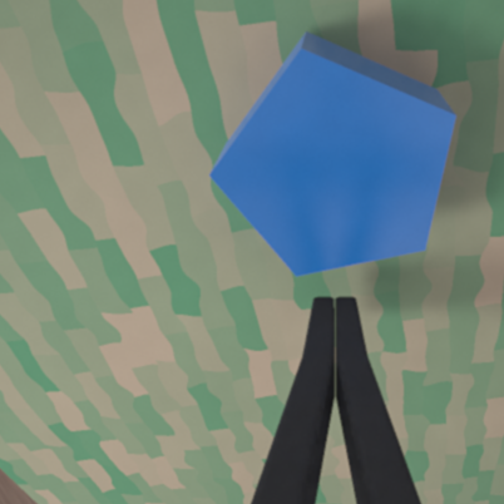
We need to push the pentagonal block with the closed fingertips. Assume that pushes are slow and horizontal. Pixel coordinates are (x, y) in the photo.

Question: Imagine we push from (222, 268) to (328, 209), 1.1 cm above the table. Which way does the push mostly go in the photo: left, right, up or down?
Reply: right

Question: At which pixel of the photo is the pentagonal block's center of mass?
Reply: (337, 165)

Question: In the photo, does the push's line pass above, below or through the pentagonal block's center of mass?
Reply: Below it

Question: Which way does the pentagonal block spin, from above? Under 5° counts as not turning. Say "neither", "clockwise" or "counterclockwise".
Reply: counterclockwise
